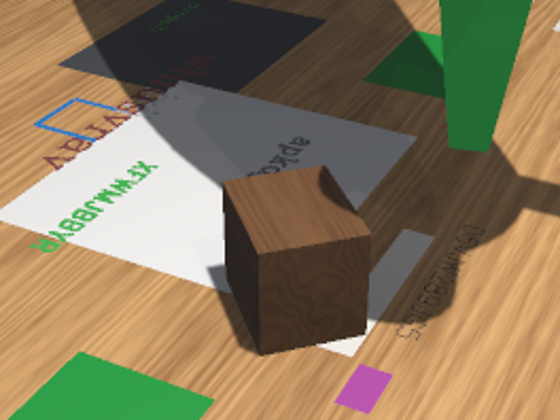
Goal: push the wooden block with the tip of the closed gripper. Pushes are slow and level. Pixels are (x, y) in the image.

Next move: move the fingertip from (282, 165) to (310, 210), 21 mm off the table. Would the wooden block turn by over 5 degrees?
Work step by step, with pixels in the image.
In the image, it goes mostly down.
The center of mass is at (293, 257). Projected to the push's height, it's at (293, 242).
The push's line passes right of the center of mass.
Pushing down, right of the center of mass, turns it clockwise.
Answer: Yes
